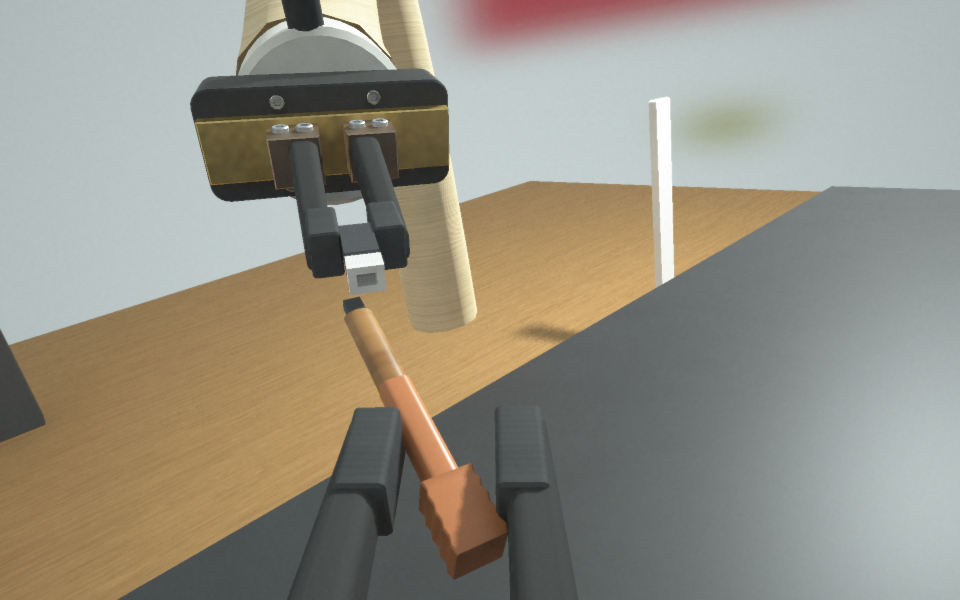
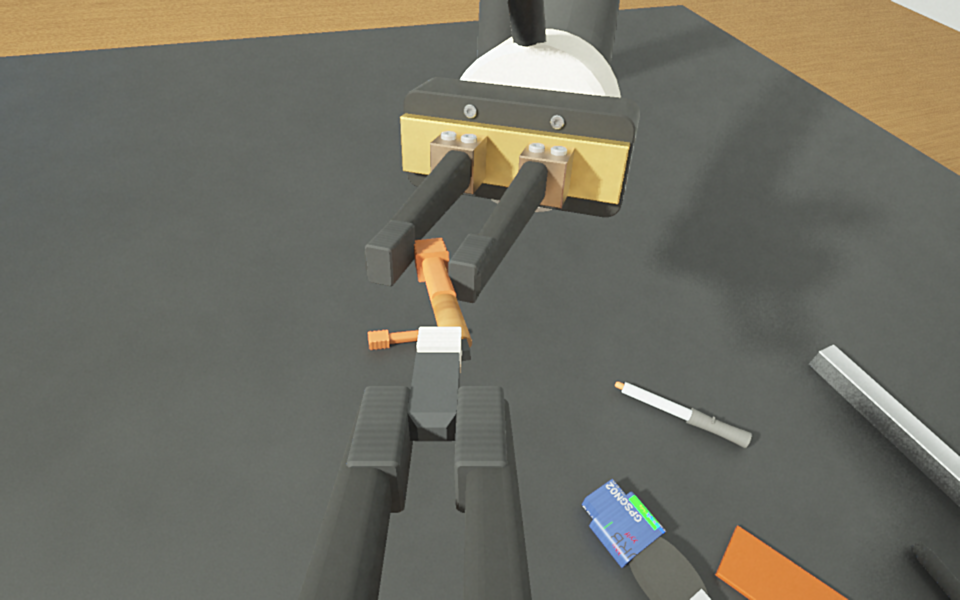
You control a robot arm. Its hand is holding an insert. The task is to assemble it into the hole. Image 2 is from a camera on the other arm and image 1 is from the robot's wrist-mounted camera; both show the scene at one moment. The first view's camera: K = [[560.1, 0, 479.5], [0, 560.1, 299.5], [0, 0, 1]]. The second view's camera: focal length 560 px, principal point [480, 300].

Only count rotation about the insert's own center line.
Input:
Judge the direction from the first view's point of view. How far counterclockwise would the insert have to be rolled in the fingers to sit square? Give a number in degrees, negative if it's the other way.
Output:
8
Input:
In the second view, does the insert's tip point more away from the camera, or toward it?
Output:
toward
